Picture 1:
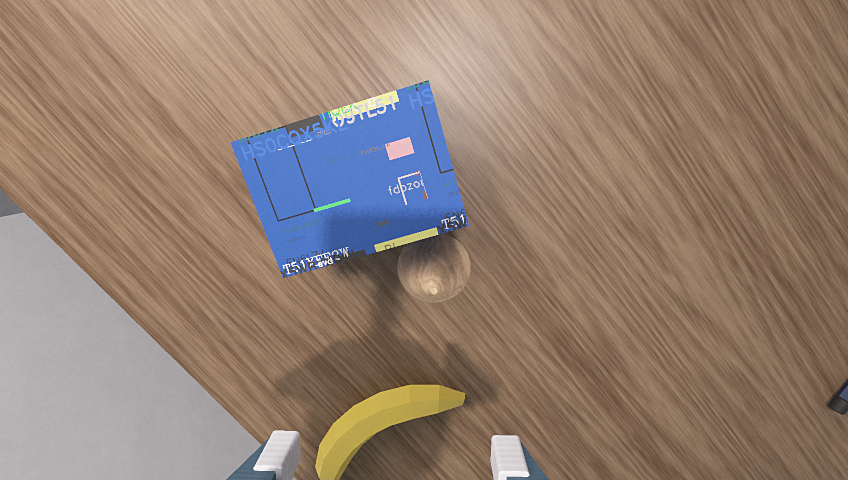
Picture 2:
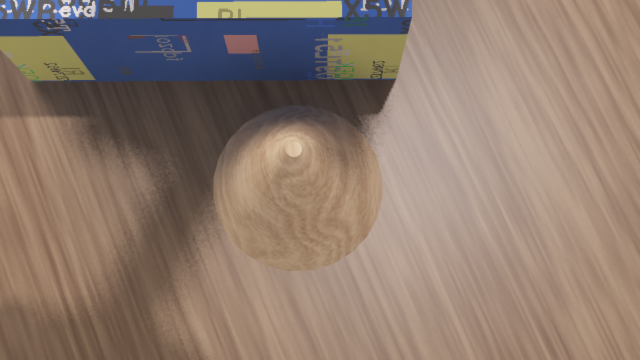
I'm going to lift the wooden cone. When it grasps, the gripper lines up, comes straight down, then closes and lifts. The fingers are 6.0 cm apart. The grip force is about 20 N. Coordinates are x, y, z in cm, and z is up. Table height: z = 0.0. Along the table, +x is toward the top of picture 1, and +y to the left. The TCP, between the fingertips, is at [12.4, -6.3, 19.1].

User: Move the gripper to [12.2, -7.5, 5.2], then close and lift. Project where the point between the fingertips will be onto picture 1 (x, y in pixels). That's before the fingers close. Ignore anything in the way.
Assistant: [434, 294]

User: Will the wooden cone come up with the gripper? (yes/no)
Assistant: no

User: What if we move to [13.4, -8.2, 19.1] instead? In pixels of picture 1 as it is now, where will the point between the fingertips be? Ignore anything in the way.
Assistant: [457, 418]

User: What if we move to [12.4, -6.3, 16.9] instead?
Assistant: [400, 404]

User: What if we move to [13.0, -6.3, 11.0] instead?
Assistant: [409, 321]
